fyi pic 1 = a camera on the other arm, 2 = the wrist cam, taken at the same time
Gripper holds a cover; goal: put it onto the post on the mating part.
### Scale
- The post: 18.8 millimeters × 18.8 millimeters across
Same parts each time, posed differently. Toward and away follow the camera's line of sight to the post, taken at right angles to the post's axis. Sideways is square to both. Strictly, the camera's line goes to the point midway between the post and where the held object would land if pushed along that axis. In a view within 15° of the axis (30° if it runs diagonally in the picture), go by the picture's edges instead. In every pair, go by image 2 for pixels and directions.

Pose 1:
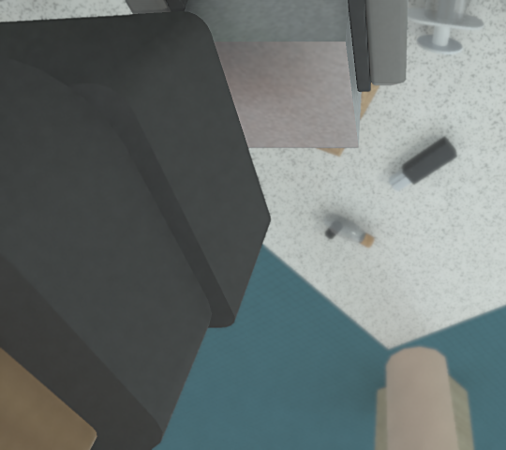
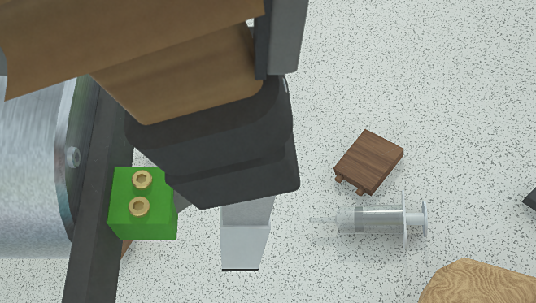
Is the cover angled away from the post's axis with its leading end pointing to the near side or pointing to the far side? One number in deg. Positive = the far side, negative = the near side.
+3.4
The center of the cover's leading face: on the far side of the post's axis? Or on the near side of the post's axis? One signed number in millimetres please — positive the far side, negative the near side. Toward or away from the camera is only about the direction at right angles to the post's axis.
-15
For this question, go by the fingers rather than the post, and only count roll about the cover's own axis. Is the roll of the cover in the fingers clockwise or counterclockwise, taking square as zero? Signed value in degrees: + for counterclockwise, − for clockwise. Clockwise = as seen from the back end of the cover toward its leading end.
+3.8
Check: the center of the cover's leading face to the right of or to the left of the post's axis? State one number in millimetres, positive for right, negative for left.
-2

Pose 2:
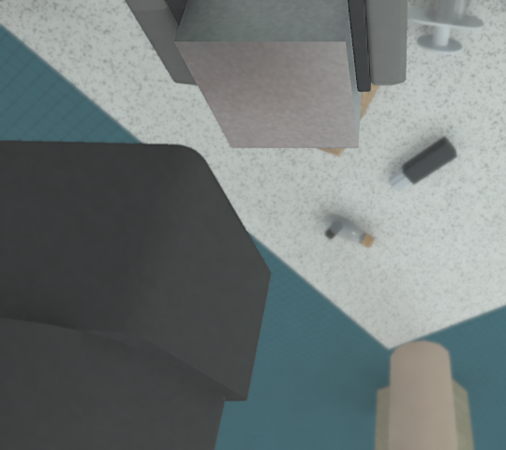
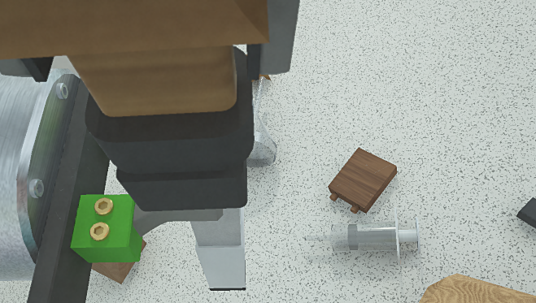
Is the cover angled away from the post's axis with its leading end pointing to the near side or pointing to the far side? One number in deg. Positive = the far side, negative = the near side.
+1.0
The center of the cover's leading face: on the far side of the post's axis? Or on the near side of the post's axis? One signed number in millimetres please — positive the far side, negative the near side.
-14
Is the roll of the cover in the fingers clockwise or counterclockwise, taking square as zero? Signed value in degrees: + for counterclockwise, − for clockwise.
+0.1
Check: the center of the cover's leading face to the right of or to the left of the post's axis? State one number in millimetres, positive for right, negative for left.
-4

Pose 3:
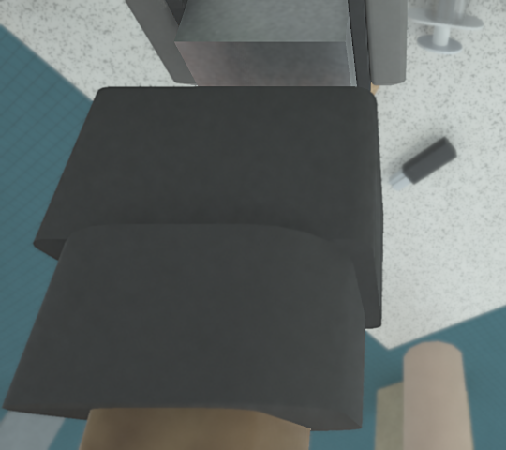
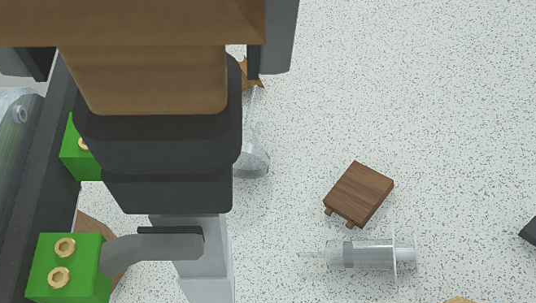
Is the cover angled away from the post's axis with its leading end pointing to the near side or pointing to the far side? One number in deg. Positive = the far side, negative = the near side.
0.0
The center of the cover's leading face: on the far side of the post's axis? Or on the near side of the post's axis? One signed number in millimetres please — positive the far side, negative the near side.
0
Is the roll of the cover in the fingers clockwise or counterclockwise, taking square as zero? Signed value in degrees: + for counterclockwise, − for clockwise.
0.0
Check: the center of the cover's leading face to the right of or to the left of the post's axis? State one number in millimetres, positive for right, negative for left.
0

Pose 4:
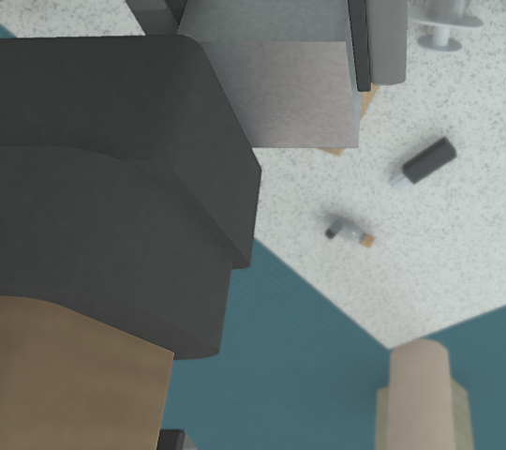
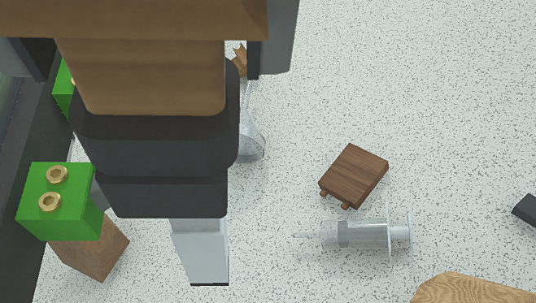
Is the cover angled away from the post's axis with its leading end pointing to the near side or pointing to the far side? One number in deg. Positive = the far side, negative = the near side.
-1.3
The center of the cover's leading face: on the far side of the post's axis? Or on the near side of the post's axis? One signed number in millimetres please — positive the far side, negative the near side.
-18
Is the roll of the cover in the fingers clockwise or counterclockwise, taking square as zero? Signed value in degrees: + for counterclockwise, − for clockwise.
0.0
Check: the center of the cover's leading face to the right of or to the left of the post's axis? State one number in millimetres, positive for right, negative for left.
-4

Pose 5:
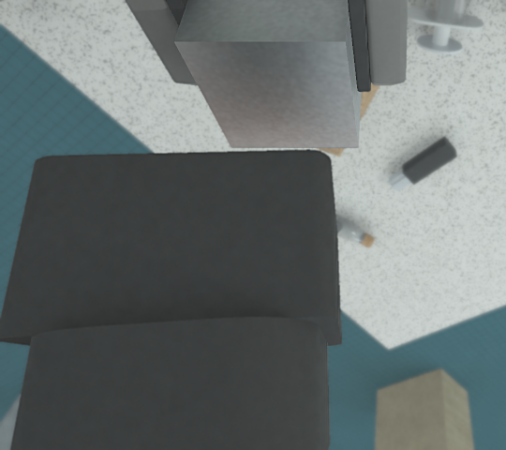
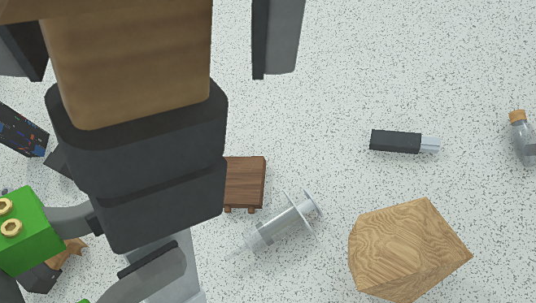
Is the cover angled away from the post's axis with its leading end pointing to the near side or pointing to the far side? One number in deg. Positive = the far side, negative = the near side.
-6.4
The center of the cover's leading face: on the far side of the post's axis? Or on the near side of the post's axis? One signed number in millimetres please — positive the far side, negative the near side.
-5
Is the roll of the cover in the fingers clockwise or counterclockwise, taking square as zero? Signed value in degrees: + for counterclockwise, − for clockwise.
+30.3
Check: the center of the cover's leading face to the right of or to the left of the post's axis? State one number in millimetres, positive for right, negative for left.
+4
